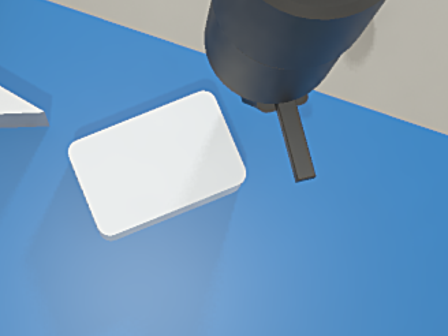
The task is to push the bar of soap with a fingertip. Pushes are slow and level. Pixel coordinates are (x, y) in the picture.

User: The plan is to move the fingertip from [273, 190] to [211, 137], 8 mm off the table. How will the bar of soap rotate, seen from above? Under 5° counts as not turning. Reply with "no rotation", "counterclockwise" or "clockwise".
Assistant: counterclockwise
